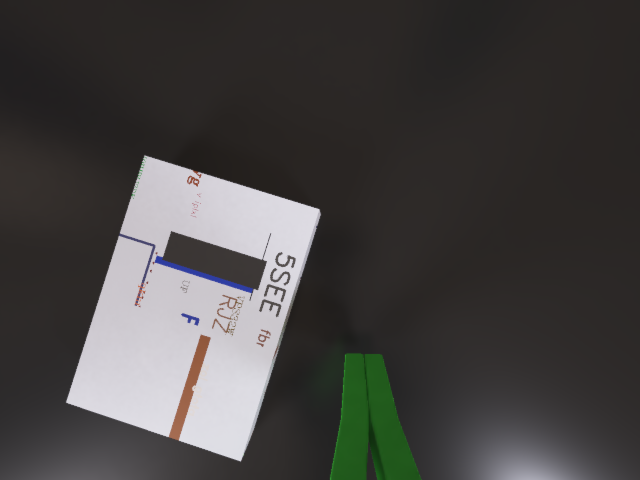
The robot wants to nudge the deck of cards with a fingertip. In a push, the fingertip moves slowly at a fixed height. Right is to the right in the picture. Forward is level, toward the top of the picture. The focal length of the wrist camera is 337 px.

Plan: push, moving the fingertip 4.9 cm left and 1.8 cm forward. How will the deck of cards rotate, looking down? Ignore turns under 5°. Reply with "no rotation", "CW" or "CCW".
no rotation
